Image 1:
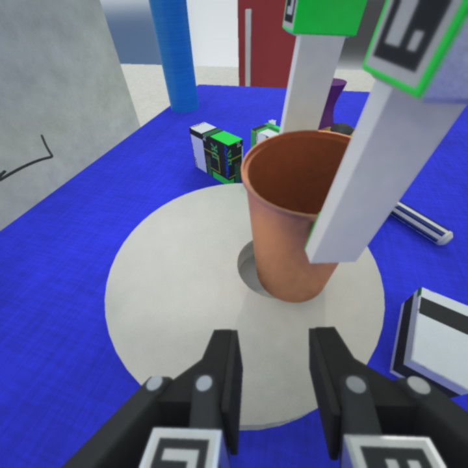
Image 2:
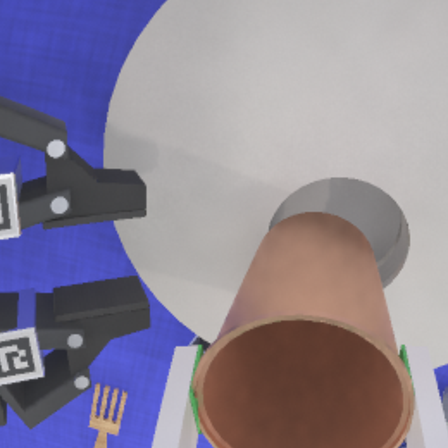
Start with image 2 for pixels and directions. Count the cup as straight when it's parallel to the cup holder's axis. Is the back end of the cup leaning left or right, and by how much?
Left, 3°

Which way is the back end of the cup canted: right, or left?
It's canted left.

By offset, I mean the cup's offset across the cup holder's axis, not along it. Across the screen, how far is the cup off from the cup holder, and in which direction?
9 mm to the left

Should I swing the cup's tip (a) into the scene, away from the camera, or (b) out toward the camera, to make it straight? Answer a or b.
b

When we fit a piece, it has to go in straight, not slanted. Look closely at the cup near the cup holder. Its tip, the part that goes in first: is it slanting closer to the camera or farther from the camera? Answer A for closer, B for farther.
B

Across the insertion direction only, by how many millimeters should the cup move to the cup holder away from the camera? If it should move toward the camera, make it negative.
-7 mm

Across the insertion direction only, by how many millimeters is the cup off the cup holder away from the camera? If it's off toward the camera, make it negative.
+7 mm

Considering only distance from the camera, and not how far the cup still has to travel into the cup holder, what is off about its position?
It is too far from the camera
